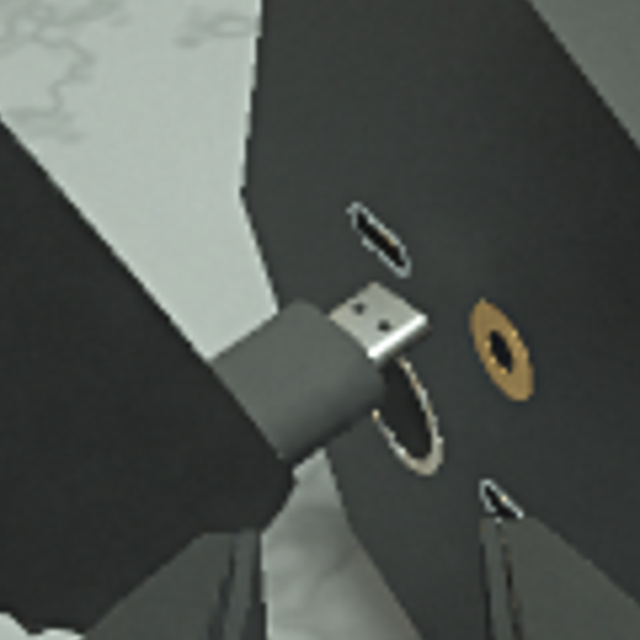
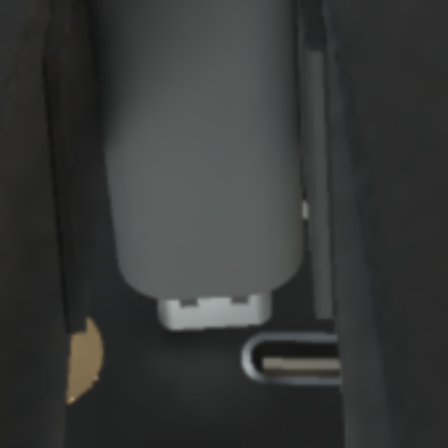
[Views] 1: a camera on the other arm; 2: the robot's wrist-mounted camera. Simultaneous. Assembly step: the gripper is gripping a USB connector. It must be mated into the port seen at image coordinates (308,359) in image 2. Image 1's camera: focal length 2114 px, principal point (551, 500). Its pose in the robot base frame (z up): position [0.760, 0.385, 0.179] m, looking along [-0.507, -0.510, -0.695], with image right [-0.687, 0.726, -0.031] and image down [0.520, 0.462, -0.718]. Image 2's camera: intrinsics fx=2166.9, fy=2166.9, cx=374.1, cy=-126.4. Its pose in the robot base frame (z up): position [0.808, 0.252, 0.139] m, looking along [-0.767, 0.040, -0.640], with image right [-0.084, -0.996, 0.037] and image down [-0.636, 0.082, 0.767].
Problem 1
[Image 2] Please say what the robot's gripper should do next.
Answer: Swing the USB connector's rear end 7° to the right and 7° nearer to the camera, pivoting on its tip. Move the USB connector 7.3 mm to the right and 1.3 mm nearer to the camera. Then slide it straight in.

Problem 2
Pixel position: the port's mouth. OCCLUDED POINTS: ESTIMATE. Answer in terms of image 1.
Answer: (379, 239)

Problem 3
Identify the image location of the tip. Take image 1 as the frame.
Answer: (403, 307)

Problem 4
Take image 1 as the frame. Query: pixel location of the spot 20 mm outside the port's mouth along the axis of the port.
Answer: (181, 324)

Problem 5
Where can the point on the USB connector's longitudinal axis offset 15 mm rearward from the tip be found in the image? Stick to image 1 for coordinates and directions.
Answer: (269, 401)

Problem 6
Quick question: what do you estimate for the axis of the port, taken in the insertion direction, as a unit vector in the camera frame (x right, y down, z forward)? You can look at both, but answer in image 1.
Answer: [0.82, -0.42, 0.39]

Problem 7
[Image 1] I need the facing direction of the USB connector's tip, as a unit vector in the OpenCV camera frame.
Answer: [0.74, -0.57, 0.36]

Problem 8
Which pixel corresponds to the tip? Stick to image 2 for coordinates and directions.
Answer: (216, 314)

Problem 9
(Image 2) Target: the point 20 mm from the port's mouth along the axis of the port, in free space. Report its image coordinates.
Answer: (337, 218)

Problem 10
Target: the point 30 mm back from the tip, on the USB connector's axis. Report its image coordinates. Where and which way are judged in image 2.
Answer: (194, 34)

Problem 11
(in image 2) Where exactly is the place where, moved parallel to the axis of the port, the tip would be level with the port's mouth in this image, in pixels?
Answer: (214, 328)

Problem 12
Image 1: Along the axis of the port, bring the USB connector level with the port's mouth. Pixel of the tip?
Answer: (423, 298)
